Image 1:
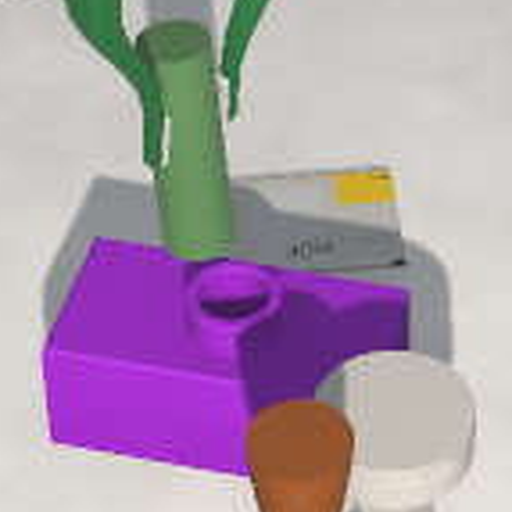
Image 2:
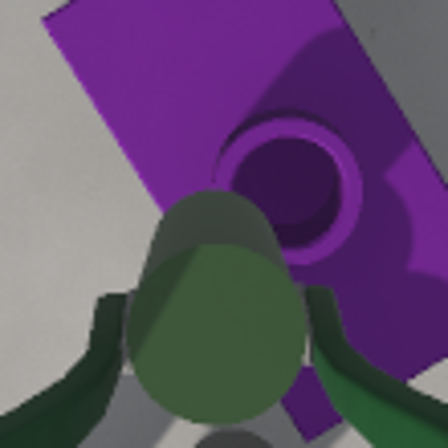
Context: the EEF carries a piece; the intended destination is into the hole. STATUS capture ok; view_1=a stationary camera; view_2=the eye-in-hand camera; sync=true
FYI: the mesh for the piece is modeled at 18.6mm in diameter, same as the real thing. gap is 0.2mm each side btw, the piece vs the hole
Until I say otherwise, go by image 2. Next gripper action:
Swing the piece's tail end 6° toward the bottom of the picture, pivoting on its leading end. Move the piece 13.0 mm right and 2.9 mm toward the top of the picture. Then guide it straight in.
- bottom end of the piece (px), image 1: (199, 238)
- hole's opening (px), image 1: (233, 293)
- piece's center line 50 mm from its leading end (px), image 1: (177, 79)
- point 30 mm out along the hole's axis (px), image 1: (230, 209)
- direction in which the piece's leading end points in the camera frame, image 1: [0.04, 0.82, 0.57]
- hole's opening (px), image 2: (289, 192)
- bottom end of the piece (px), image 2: (213, 252)
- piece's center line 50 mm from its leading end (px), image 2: (216, 314)
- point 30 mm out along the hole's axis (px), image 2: (301, 231)
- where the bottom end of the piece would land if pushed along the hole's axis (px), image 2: (212, 209)
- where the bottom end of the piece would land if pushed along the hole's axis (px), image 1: (204, 322)
